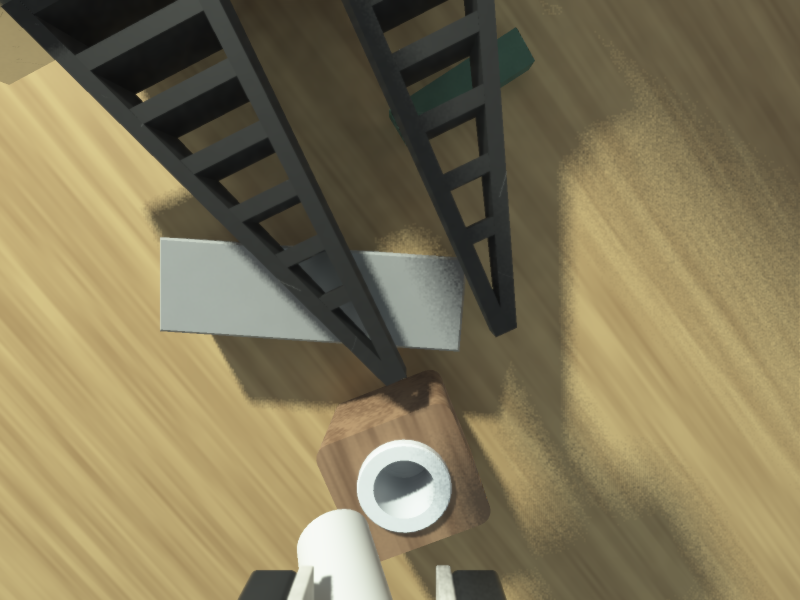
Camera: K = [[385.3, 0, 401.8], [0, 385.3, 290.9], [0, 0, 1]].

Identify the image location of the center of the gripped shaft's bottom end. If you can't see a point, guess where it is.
[333, 536]
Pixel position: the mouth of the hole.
[404, 489]
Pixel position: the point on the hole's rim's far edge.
[400, 518]
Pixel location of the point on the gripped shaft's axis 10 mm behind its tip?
[343, 583]
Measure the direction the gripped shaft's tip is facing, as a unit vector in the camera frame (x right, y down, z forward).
[-0.34, -0.25, 0.91]
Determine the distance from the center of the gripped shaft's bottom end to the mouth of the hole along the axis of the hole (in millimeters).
18.1 mm
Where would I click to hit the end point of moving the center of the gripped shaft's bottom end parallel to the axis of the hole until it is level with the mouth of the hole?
[346, 481]
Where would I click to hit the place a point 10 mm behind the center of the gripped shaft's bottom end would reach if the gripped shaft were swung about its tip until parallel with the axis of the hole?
[323, 579]
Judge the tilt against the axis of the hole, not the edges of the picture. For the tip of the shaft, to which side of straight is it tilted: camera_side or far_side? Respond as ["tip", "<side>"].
["tip", "camera_side"]
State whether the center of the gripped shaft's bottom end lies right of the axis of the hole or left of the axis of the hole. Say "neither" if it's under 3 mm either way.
left
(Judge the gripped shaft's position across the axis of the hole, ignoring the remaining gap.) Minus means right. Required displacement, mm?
-14.3 mm
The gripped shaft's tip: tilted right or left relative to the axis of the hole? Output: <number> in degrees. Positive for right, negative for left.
-21
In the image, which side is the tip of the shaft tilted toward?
Left
